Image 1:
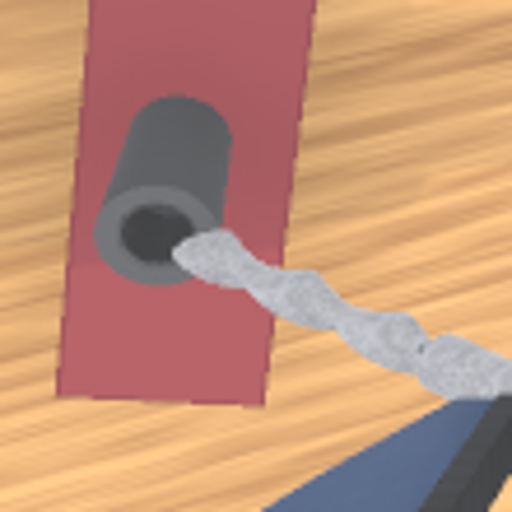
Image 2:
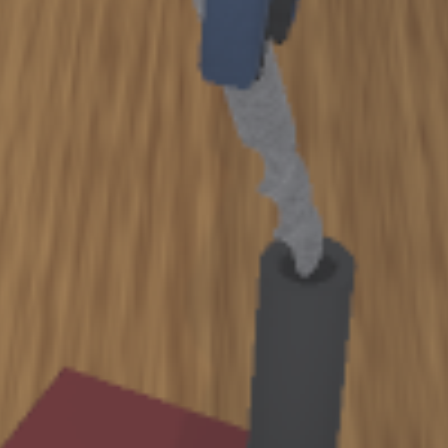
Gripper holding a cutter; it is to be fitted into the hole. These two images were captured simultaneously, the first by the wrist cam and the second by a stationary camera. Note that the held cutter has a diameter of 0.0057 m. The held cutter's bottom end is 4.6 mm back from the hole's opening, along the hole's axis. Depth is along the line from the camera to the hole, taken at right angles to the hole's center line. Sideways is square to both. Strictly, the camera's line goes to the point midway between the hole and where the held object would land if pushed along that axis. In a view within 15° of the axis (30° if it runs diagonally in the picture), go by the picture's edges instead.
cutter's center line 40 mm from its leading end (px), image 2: [264, 121]
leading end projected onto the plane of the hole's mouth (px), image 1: [200, 232]
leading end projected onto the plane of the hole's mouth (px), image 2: [302, 283]
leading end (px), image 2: [305, 253]

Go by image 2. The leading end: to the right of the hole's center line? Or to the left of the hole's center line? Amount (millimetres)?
0 mm
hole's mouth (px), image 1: [158, 236]
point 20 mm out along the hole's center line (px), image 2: [318, 128]

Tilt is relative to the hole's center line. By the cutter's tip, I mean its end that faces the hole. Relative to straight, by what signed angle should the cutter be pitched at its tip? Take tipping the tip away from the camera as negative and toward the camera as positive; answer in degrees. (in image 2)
+32°

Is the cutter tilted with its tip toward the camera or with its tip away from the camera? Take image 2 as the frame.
It's tilted 32° with its tip away from the camera.
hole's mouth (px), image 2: [307, 263]
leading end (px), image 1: [197, 246]

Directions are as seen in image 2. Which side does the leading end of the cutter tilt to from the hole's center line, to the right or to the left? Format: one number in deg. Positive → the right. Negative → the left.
8
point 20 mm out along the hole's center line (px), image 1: [142, 303]

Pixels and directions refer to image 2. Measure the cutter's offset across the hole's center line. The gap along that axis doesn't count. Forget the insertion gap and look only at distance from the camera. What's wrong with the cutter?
Too close to the camera.

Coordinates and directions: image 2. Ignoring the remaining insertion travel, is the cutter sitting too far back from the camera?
No.
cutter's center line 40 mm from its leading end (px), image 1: [448, 365]
